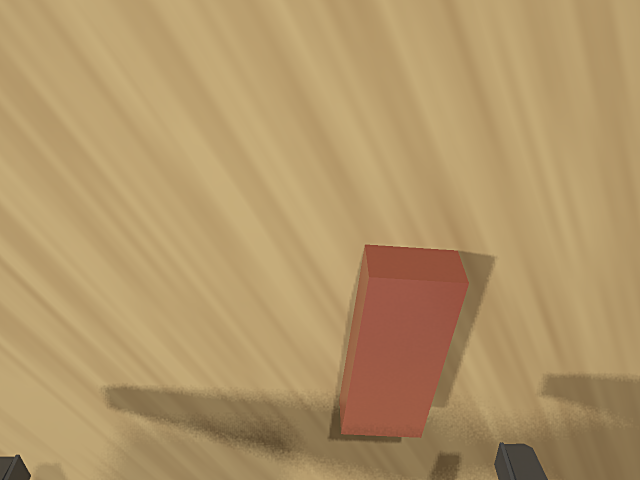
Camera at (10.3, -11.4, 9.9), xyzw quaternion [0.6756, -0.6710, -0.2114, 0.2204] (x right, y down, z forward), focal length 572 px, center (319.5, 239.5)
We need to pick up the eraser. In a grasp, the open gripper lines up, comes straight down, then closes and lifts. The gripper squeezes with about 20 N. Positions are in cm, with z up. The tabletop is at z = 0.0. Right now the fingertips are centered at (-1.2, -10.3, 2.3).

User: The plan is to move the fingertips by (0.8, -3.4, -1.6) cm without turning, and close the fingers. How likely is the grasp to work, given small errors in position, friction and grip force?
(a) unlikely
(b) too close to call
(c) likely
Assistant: c
